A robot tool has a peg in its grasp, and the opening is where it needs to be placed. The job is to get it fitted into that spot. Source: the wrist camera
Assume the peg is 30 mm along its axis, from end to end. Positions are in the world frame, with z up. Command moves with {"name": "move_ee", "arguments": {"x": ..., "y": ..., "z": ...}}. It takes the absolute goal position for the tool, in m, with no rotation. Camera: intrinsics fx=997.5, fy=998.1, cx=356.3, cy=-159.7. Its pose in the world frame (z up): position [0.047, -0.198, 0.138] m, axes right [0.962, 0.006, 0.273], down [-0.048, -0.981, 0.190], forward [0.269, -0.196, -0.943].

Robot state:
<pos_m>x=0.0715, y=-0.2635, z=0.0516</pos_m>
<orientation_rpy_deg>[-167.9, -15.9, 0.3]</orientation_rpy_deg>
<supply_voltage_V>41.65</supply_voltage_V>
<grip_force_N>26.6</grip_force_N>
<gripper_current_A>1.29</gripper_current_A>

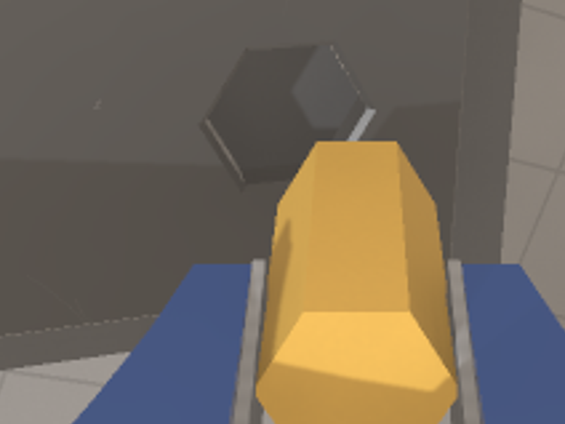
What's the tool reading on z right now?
0.0516

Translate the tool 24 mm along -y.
{"name": "move_ee", "arguments": {"x": 0.0715, "y": -0.2875, "z": 0.0516}}

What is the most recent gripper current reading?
1.29 A

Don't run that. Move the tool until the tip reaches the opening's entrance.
{"name": "move_ee", "arguments": {"x": 0.0658, "y": -0.2571, "z": 0.0407}}
